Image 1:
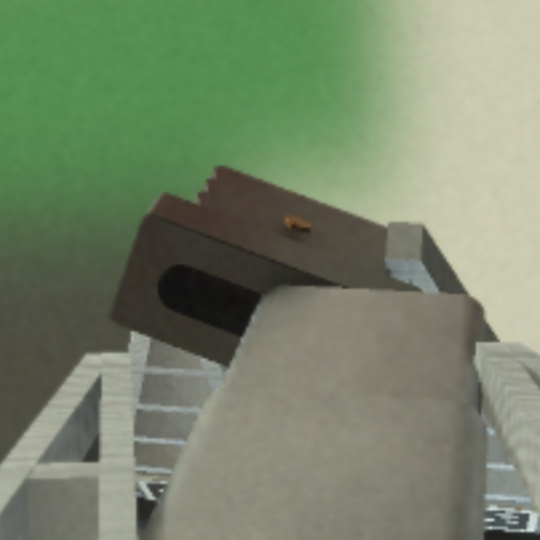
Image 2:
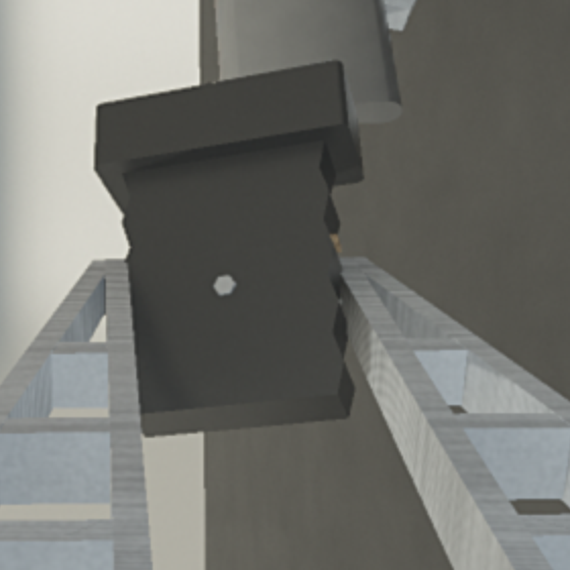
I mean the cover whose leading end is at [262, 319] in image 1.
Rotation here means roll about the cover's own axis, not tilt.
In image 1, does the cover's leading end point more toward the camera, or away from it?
Toward

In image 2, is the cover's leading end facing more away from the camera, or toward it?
Away

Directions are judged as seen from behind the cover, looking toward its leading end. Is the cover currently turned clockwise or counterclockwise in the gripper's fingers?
Counterclockwise
